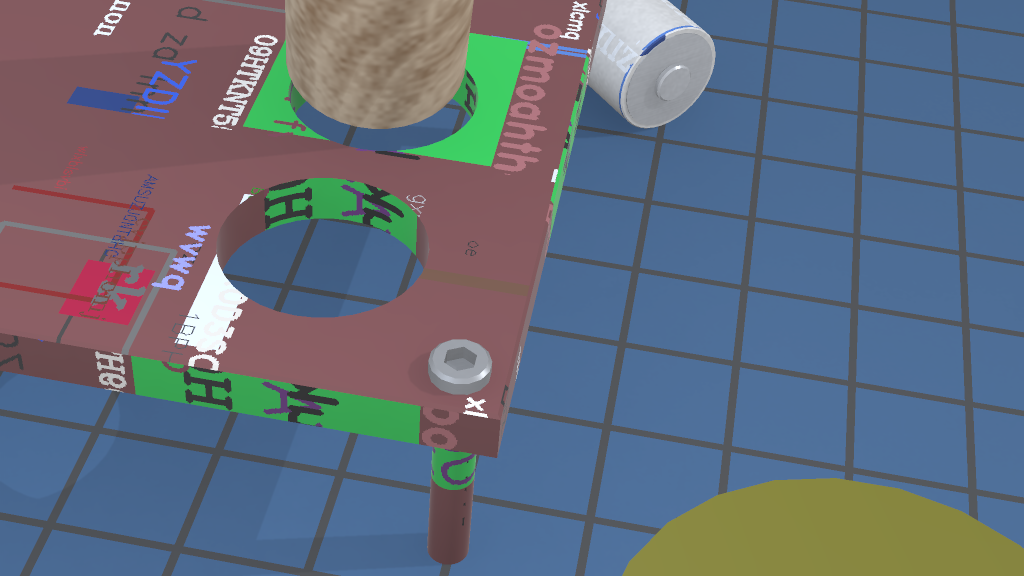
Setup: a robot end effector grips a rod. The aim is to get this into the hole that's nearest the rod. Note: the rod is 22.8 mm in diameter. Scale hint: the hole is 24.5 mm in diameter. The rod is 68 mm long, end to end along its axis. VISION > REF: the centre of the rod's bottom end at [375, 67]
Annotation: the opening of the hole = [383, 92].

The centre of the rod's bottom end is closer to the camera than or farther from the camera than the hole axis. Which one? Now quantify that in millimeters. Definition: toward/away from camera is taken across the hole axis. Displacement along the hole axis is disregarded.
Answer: 0 mm
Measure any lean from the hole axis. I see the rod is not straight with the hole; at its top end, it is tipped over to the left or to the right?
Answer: It is tipped to the right.
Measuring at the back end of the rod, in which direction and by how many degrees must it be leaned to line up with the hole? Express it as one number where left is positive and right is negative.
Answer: +2°
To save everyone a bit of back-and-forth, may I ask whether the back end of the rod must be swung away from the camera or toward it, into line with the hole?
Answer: Away
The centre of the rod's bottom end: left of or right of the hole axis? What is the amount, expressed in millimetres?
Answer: left, 1 mm
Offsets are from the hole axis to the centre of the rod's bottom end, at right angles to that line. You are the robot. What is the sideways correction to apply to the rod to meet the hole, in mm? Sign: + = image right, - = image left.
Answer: +1 mm
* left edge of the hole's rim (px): [288, 90]
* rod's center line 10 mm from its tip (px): [378, 15]
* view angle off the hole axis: 54°
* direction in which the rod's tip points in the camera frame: [-0.10, 0.52, 0.85]
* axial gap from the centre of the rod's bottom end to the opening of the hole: 4 mm
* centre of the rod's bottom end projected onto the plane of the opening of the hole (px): [375, 93]
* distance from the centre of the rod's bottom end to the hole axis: 1 mm
